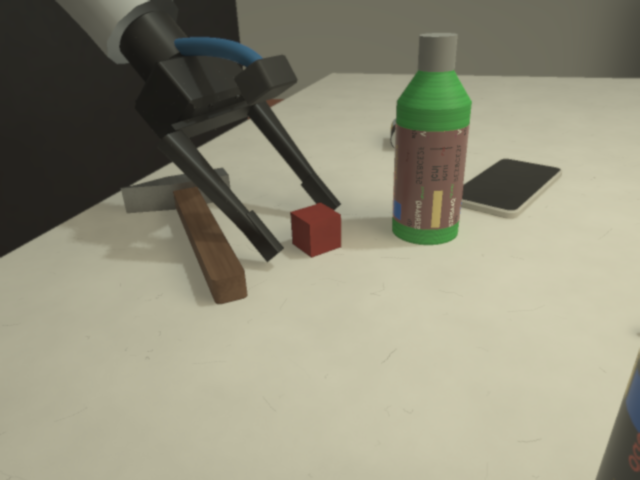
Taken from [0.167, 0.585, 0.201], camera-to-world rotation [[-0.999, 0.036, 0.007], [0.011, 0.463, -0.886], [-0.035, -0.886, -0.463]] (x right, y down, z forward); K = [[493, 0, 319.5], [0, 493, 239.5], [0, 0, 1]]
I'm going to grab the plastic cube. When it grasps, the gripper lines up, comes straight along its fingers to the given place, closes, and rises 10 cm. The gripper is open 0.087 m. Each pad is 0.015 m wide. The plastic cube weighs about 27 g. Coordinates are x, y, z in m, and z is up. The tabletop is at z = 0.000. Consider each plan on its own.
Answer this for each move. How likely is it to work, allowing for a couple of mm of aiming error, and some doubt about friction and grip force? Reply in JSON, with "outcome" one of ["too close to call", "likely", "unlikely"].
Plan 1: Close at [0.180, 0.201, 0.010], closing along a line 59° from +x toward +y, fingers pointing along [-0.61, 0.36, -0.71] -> {"outcome": "likely"}
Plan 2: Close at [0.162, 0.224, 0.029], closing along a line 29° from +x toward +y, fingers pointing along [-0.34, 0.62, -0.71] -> {"outcome": "likely"}
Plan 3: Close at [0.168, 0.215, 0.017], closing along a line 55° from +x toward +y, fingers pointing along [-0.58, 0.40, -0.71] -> {"outcome": "likely"}
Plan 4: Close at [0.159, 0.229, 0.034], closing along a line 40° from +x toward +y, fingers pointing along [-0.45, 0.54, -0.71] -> {"outcome": "too close to call"}
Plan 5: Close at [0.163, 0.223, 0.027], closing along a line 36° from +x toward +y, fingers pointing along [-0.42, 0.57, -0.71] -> {"outcome": "likely"}
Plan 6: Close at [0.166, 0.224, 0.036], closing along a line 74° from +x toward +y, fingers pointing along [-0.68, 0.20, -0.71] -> {"outcome": "unlikely"}
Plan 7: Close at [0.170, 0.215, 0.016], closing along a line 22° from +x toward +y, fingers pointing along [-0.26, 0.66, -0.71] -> {"outcome": "likely"}
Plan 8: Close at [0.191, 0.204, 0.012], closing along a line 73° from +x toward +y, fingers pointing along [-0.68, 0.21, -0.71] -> {"outcome": "unlikely"}
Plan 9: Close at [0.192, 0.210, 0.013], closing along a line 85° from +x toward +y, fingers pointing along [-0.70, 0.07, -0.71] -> {"outcome": "unlikely"}
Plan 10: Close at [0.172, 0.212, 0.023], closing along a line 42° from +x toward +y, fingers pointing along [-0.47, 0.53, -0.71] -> {"outcome": "likely"}
